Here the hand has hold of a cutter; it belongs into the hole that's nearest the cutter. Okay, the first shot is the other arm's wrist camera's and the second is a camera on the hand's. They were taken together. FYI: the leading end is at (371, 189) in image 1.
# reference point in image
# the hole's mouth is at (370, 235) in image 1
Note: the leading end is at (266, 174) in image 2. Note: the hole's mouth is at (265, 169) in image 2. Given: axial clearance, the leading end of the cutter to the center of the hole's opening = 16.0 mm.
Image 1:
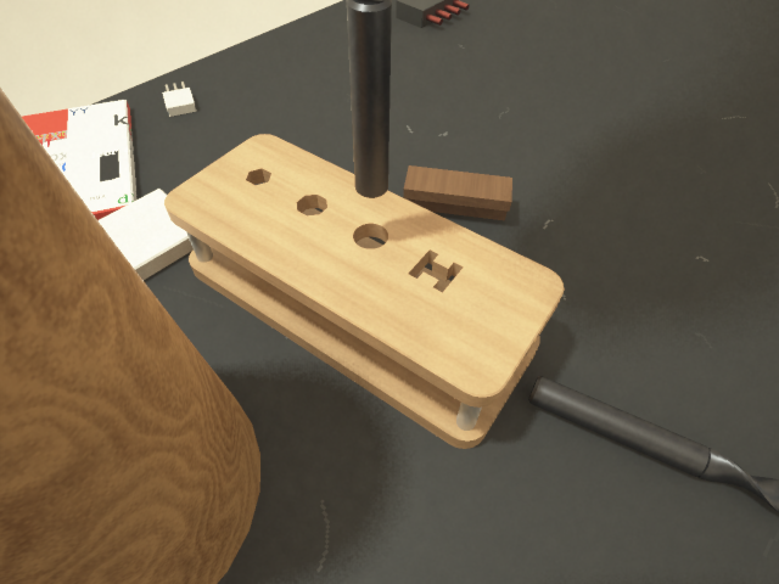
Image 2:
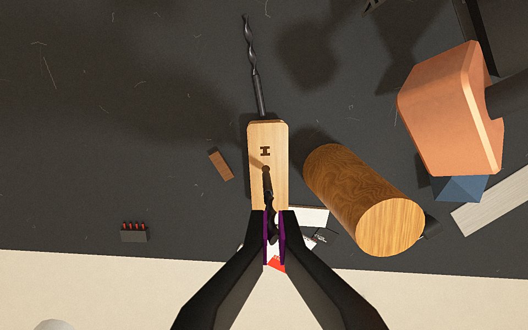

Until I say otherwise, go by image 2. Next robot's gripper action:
It's lined up and straight, so slide it straight in.
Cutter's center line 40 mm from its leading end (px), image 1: (369, 19)
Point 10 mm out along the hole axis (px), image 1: (370, 208)
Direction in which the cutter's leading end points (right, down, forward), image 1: [-0.02, 0.62, 0.79]
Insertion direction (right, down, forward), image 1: [-0.02, 0.62, 0.79]
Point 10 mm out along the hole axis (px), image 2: (266, 172)
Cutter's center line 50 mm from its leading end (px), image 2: (268, 198)
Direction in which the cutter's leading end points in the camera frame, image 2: [-0.04, -0.32, 0.95]
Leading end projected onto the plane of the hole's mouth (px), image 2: (265, 169)
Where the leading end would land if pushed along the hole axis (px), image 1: (372, 235)
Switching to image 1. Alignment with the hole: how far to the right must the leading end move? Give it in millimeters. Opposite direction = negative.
-0.4
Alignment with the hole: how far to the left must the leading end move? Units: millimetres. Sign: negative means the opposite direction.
0.4
